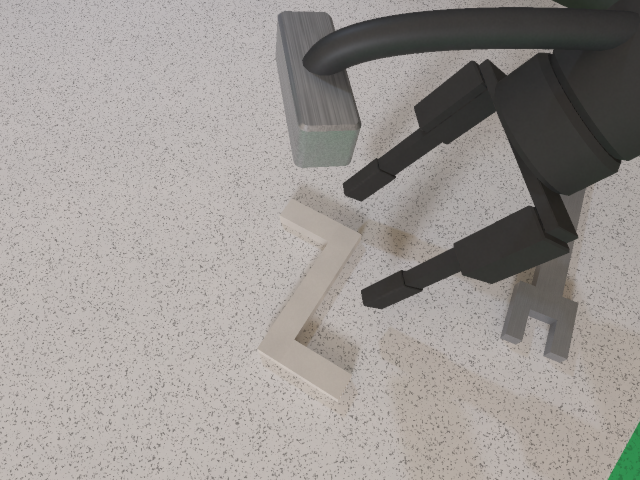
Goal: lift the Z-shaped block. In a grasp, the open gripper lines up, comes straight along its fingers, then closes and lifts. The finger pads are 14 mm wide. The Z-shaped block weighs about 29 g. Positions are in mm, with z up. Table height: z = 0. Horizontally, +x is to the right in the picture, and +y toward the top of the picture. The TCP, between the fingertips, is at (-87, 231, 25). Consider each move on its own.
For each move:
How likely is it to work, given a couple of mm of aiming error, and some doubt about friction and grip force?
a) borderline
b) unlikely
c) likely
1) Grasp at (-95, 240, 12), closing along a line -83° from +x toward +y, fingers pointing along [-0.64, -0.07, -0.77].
b
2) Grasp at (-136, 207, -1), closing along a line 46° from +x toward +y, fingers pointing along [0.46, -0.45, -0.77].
b
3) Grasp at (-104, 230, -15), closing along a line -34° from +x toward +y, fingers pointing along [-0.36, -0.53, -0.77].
b
